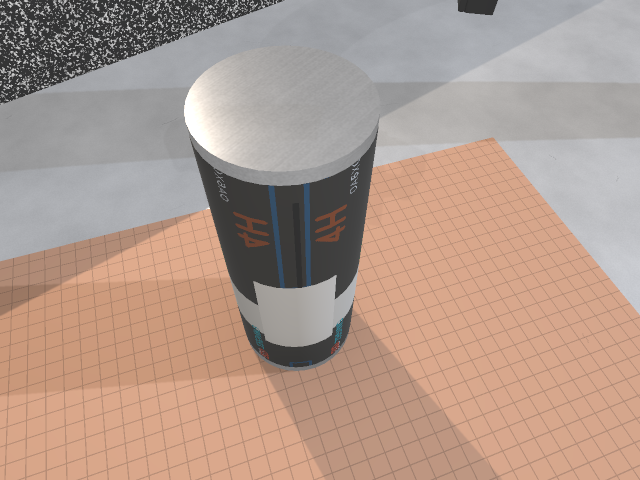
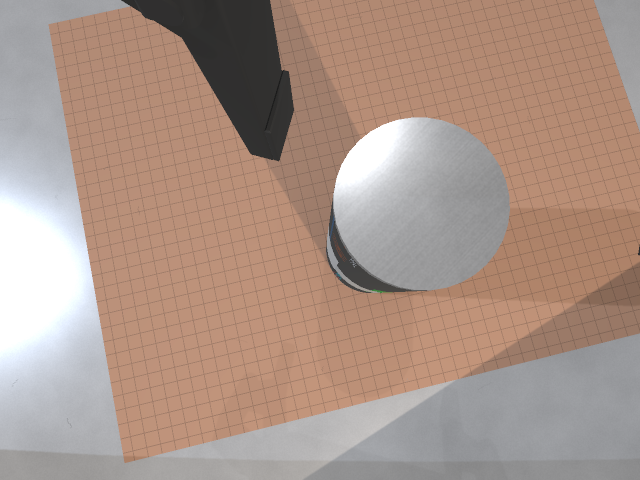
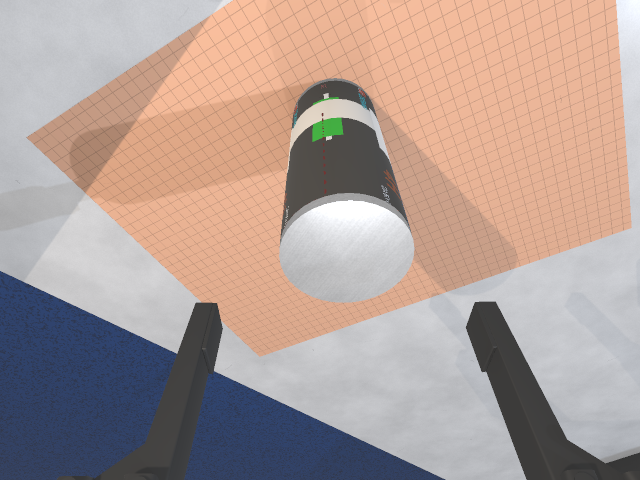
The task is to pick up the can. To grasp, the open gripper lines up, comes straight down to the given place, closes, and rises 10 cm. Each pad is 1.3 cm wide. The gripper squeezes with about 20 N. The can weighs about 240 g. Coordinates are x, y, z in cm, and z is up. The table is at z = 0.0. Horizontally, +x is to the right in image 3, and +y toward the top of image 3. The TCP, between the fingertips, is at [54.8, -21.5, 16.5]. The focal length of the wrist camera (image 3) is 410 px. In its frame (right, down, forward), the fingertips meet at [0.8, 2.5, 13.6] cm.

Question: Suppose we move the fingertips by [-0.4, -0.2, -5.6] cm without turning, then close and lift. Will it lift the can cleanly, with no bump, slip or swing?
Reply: Yes.

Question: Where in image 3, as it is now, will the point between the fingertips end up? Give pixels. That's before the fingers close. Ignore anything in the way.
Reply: [329, 221]

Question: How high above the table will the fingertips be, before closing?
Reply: 10.9 cm

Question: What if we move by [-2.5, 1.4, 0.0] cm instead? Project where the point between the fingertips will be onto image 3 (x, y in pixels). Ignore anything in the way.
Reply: [266, 286]

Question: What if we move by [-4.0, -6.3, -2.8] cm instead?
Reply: [253, 356]

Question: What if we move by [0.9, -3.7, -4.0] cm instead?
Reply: [357, 301]

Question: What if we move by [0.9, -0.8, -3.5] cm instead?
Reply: [360, 261]

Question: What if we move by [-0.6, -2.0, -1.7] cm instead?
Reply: [324, 314]

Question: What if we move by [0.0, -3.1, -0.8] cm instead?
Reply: [341, 351]

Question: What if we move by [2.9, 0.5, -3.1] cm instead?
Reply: [416, 242]
